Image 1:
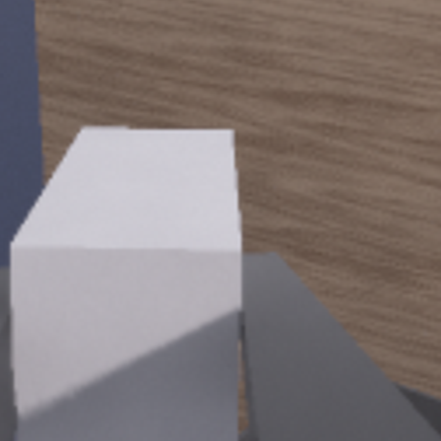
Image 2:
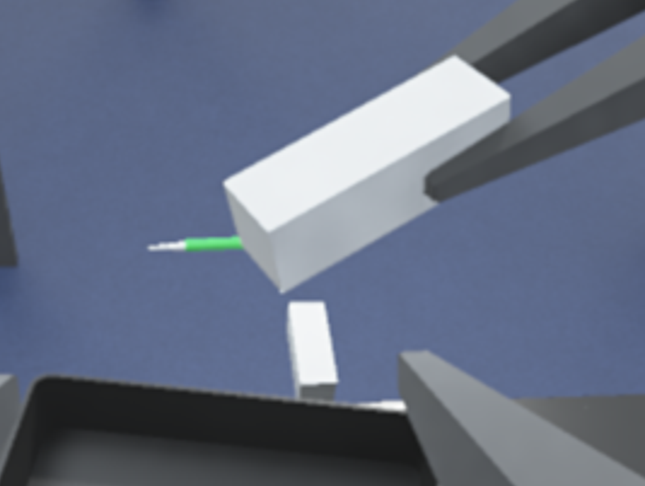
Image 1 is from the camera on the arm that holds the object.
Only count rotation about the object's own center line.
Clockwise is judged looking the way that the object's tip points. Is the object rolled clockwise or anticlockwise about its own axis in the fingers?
Clockwise
